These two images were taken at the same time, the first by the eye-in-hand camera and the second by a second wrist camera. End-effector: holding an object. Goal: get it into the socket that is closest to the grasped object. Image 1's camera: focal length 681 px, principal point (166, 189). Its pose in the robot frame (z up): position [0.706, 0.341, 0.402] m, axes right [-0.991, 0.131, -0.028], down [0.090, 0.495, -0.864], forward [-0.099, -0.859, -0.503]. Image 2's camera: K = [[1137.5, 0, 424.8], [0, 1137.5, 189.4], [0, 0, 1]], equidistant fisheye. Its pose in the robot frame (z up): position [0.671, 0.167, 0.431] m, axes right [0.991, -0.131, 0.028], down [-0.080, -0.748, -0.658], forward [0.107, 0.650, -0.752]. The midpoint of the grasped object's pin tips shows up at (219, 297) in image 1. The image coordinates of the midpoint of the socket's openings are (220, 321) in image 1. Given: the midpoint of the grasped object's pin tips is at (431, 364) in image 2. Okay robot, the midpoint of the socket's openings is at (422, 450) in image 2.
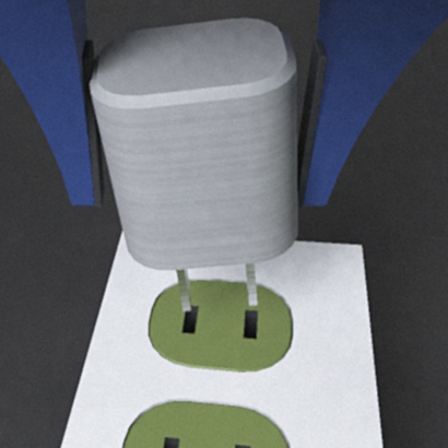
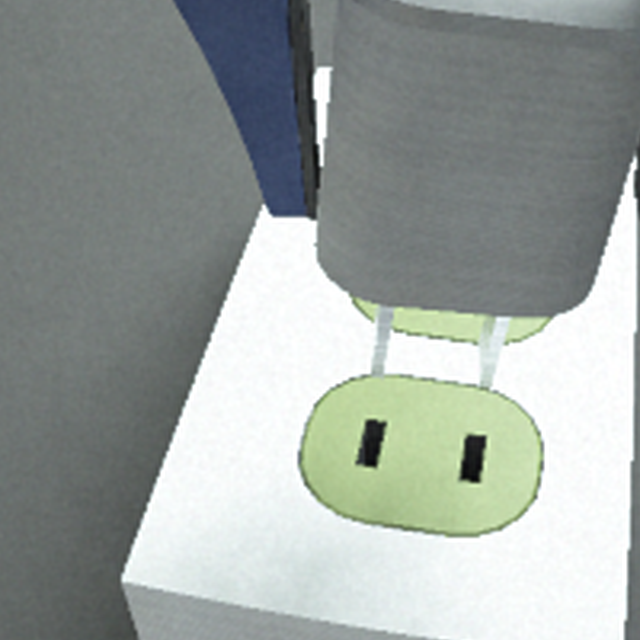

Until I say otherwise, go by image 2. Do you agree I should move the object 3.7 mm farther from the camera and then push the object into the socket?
No. That move goes the wrong way. Tilt the object's back end 4° left, pivoting on its tip. Twist it 8° clockwise, as seen from its back end. Shift the object 3.7 mm closer to the camera. Then slide it straight in.
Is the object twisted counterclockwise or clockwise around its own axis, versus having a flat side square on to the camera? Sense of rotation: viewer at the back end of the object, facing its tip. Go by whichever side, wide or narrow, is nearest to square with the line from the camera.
Counterclockwise
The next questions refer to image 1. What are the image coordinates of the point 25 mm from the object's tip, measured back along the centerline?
(207, 200)
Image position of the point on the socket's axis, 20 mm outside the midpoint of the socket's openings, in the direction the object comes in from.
(220, 254)
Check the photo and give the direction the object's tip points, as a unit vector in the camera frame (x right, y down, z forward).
[0.13, 0.76, 0.63]
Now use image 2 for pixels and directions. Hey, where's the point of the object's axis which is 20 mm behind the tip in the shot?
(455, 239)
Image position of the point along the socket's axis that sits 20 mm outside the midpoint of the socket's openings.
(431, 341)
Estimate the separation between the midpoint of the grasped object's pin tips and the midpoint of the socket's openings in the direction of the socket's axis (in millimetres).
12.0
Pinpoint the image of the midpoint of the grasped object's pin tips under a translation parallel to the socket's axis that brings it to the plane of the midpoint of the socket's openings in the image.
(425, 427)
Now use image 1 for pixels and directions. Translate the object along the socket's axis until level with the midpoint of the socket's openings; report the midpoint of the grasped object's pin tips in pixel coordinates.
(219, 335)
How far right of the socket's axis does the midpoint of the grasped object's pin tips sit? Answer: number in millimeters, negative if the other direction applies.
-0.2
